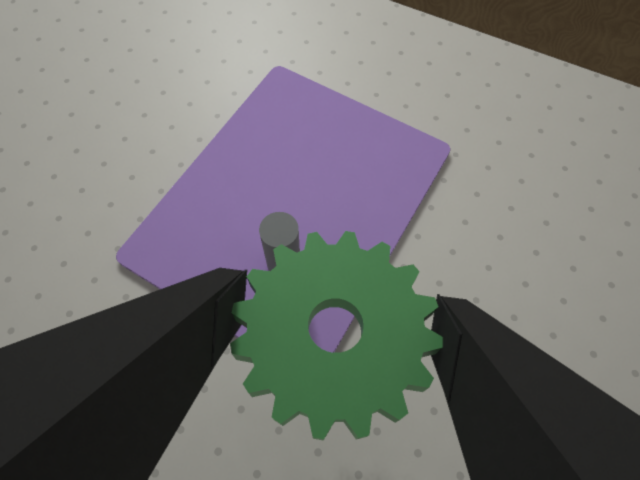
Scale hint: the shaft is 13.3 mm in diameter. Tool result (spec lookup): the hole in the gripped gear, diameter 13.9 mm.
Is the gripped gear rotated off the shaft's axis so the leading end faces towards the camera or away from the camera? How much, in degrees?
1 degree towards
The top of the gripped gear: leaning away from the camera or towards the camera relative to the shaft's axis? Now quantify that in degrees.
1 degree away
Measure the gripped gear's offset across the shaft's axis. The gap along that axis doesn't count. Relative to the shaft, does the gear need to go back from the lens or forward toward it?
Back from the lens, 41 mm.
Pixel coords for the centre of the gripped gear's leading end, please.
(334, 332)
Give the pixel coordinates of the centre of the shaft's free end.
(278, 229)
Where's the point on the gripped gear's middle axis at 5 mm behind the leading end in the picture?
(335, 327)
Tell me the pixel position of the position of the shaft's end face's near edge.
(279, 247)
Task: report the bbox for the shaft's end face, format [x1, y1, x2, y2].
[259, 211, 298, 247]
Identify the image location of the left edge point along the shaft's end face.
(259, 230)
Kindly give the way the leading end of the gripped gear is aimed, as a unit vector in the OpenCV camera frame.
[0.01, 0.43, 0.90]
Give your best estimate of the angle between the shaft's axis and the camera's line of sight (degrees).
26
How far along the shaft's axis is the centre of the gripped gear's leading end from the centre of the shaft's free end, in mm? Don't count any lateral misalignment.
19 mm
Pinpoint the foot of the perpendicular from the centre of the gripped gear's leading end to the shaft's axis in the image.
(274, 200)
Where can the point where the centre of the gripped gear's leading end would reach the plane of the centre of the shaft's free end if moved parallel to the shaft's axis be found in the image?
(331, 347)
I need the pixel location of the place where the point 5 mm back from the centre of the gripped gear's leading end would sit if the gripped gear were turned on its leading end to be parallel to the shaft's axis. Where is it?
(335, 327)
